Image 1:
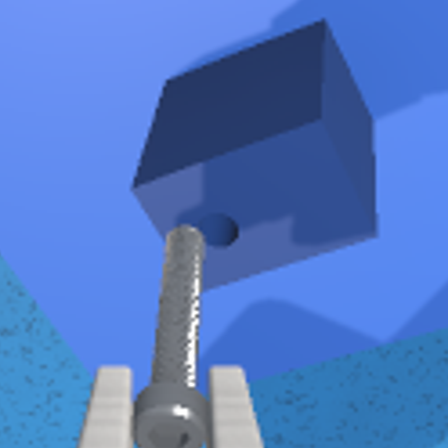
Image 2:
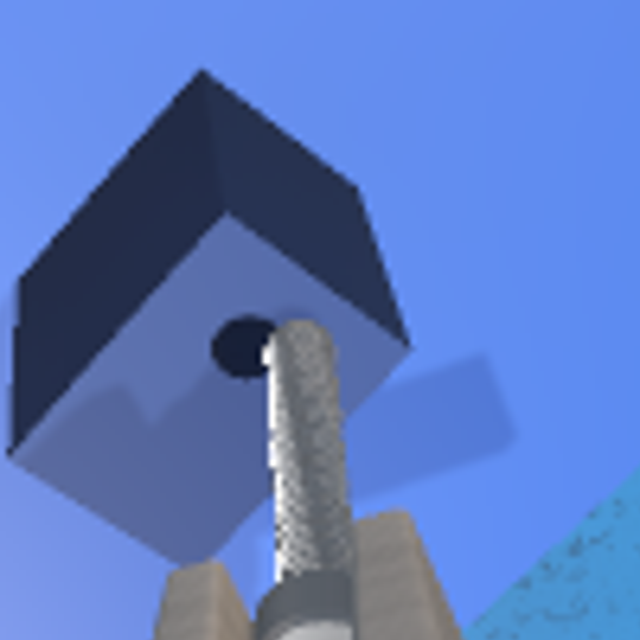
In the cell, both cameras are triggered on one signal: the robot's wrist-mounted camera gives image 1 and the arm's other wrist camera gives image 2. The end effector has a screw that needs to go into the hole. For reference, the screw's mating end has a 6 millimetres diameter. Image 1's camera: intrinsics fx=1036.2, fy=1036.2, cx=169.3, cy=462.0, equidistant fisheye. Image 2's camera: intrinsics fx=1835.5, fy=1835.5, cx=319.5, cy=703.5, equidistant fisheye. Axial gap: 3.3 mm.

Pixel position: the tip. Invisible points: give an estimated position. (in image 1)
(185, 240)
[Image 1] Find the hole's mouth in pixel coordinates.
(218, 230)
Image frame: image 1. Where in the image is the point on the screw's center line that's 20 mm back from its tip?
(178, 323)
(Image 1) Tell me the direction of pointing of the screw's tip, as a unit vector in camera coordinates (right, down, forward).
[0.06, -0.73, 0.68]
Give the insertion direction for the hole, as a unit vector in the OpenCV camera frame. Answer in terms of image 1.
[0.14, -0.74, 0.66]
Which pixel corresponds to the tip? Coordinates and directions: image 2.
(300, 346)
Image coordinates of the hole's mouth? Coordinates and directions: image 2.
(247, 347)
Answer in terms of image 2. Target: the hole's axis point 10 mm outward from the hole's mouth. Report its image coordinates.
(257, 404)
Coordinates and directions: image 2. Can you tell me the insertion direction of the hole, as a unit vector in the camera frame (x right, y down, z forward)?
[-0.11, -0.64, 0.76]
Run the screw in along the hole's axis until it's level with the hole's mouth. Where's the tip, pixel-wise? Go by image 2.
(296, 328)
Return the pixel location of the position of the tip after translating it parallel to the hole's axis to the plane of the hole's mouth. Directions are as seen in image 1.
(188, 228)
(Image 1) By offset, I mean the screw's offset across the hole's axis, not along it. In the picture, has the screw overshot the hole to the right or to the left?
It has overshot to the left.
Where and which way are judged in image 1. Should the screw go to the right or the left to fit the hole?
It should go to the right.
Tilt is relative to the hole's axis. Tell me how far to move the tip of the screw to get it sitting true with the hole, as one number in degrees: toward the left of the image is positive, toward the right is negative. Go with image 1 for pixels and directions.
-4.4°
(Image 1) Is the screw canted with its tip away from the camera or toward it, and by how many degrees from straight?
Tip away from the camera, 2.0°
